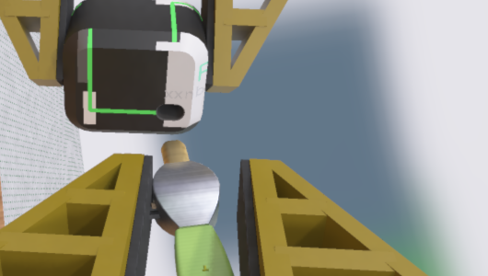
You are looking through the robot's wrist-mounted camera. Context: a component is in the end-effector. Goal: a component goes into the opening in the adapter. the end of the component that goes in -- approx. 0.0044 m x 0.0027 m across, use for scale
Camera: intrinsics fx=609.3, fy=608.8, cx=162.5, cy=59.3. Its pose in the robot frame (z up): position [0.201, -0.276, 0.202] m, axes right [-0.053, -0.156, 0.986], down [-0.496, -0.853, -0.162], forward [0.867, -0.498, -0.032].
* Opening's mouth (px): (170, 112)
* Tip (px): (172, 144)
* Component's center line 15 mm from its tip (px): (188, 211)
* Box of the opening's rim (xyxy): [157, 104, 183, 119]
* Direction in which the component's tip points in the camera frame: [-0.16, -0.58, 0.80]
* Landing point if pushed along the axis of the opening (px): (170, 117)
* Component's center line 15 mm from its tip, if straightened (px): (175, 205)
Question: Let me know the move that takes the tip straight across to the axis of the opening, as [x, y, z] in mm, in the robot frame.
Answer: [0.0, 1.1, 0.1]
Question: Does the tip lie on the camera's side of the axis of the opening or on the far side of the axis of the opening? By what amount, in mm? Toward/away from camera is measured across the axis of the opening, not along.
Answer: 1.1 mm to the far side
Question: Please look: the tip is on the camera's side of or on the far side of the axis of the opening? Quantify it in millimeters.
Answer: 1.1 mm to the far side
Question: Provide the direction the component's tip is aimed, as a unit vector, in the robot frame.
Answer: [0.99, 0.13, -0.09]
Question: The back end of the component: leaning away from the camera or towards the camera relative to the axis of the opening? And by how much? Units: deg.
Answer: 6.5 degrees away
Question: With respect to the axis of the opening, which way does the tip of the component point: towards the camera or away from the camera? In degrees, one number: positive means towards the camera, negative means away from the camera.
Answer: 6.5
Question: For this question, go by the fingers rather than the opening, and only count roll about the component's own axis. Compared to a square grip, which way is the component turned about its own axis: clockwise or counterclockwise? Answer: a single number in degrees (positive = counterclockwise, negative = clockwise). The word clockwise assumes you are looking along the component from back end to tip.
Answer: -1.1
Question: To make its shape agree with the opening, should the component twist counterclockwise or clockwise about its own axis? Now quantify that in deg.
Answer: 3.0 degrees clockwise
